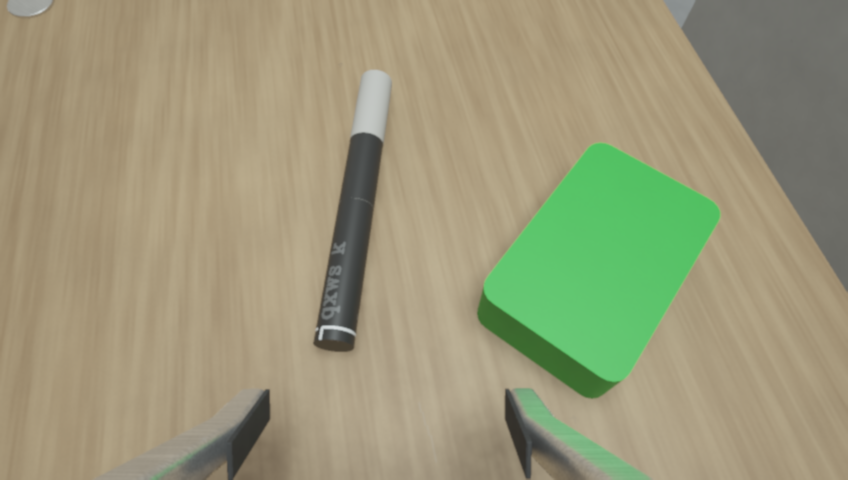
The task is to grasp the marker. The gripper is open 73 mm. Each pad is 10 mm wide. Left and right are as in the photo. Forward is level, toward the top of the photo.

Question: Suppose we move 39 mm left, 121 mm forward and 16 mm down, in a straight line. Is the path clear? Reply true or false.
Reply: true

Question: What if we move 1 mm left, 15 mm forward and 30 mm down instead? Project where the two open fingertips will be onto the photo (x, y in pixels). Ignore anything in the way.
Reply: (293, 379) and (488, 379)

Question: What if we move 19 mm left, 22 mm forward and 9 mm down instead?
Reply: (230, 342) and (441, 342)

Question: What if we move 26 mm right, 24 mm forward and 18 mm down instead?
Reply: (362, 345) and (563, 345)
